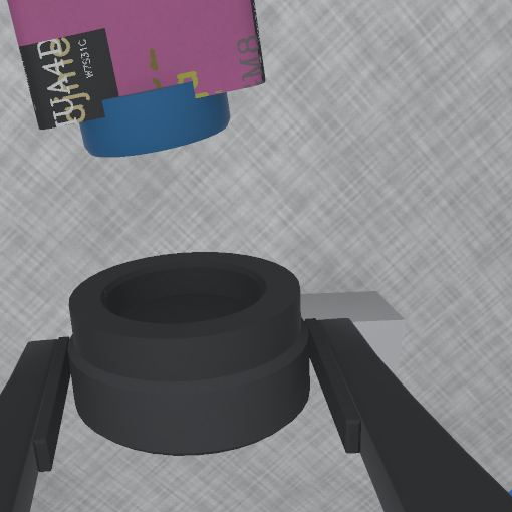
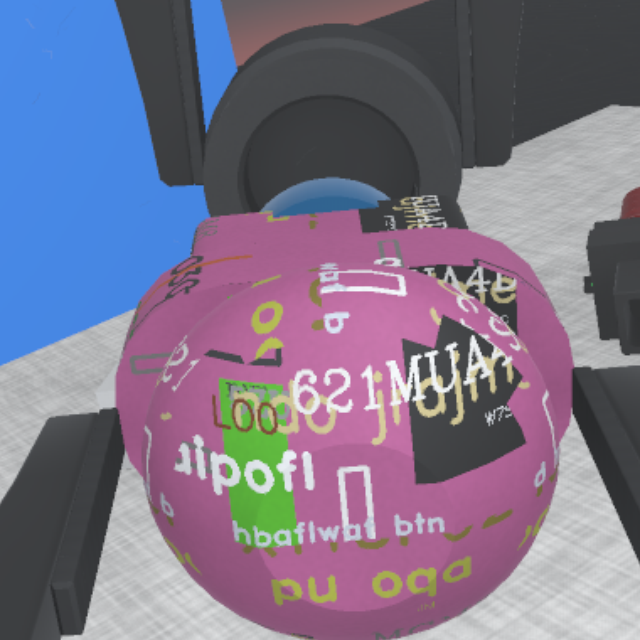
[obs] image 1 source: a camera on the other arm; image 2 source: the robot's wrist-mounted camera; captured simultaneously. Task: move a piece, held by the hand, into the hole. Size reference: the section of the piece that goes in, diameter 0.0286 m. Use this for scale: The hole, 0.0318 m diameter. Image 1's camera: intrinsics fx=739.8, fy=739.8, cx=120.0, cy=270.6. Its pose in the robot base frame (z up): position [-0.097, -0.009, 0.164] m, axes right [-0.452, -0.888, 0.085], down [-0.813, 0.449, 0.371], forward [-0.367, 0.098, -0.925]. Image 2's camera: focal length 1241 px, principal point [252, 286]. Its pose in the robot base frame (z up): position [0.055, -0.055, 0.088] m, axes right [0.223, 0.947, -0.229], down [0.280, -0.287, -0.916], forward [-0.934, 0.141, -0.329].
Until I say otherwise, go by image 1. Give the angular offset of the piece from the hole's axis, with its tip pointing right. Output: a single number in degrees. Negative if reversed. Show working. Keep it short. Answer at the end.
Tip at [158, 137]
20 mm back along its center line: [137, 30]
If it were straight, that would be at [148, 29]
The difference has a component of 11.3 px left
At about 5.44 px/mm, that's 11.3 / 5.44 = 2.1 mm
Its tail end leans asin(2.1 / 20) = 6° that way, so its tip points right
Final answer: +6
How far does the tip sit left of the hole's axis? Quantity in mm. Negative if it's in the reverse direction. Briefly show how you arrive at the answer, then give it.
Tip at [158, 137], hole at [182, 289]
Gap along the axis ≈ 31.0 mm
Pushed straight in, it lands at [170, 286]
Its miss has a component of 11.4 px left
Scale that way ≈ 4.87 px/mm
Offset = 11.4 / 4.87 = 2.3 mm
Final answer: +2.3
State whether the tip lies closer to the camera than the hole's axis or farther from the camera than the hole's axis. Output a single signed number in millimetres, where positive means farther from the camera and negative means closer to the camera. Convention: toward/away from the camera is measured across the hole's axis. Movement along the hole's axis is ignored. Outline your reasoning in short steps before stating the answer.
Image 1: tip at [158, 137], hole at [182, 289]
Image 2: tip at [330, 259], hole at [327, 183]
Let g be the gap along the axis, d the offset away from image 1's camera, and s the offset to the right in image 1
s ≈ -2.3 mm
In image 1 it looks 29.7 mm out along the axis: 0.93 g + 0.37 d = 29.7
In image 2 it looks 11.8 mm out along the axis: 0.34 g + 0.9 d + 0.27 s = 11.8
Solving: g = 31.1 mm, d = 2.0 mm
Final answer: +2.0
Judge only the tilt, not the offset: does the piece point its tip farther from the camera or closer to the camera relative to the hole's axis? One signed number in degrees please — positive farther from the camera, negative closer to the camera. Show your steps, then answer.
If it were straight, the piece would be seen about 80° from end-on
It's seen about 80° from end-on
Its tail end leans 80 - 80 = 0°
Final answer: 0
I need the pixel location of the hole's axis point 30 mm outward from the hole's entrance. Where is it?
[170, 143]
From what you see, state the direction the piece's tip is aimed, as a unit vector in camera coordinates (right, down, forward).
[0.21, 0.92, 0.34]
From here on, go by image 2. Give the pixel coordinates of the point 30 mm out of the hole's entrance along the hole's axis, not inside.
[315, 244]
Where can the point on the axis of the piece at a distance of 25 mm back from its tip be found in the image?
[336, 322]
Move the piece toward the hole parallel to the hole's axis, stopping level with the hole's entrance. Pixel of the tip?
[341, 194]
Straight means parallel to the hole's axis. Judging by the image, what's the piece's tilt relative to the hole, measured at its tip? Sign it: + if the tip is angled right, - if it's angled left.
-6°
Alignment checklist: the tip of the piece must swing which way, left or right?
right
